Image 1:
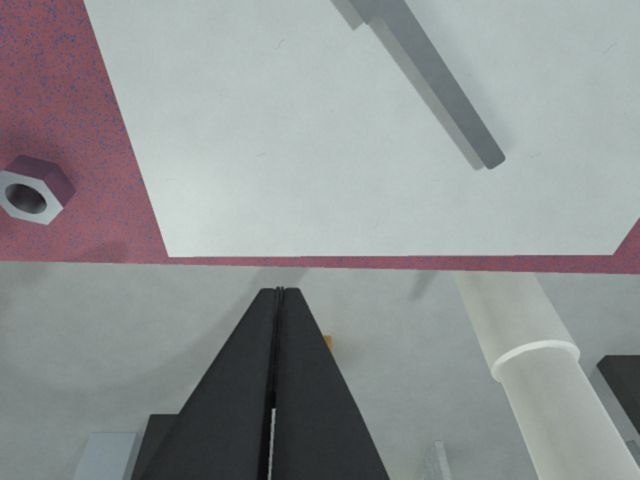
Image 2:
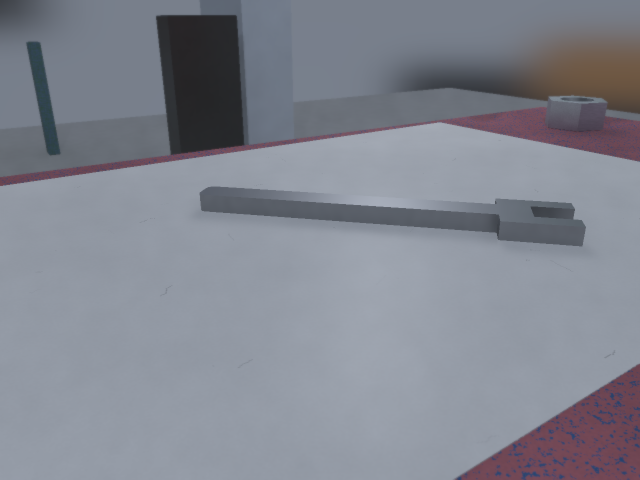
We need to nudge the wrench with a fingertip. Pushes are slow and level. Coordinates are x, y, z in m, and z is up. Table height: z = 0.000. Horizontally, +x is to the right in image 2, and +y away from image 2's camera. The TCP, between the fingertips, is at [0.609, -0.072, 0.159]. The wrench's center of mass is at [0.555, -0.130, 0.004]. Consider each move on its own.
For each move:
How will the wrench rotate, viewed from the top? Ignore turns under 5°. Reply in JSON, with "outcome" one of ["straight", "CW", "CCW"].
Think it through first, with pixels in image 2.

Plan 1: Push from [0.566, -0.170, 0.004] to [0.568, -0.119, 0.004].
Center of mass: [394, 211]
Path: [439, 246] to [419, 201]
Looking along the push, its line passes 0.012 m right of the center of mass.
Pushing on the right turns it counterclockwise.
Answer: {"outcome": "CCW"}

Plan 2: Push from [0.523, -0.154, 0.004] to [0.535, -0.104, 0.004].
Center of mass: [394, 211]
Path: [317, 230] to [342, 191]
Looking along the push, its line passes 0.026 m left of the center of mass.
Pushing on the left turns it clockwise.
Answer: {"outcome": "CW"}
